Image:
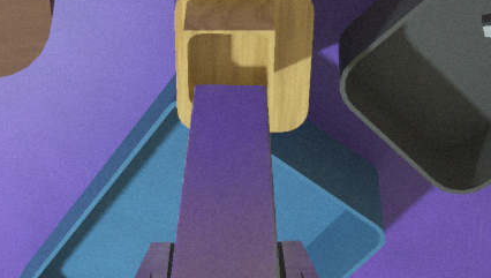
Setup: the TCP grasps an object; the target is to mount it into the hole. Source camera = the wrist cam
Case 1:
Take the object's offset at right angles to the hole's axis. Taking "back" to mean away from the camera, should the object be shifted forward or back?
back

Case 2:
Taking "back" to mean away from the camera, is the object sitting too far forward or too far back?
too far forward

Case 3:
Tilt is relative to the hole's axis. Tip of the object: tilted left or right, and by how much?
Right by 2°

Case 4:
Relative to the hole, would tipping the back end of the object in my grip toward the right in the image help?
Yes

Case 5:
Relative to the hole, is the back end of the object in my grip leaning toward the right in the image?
No
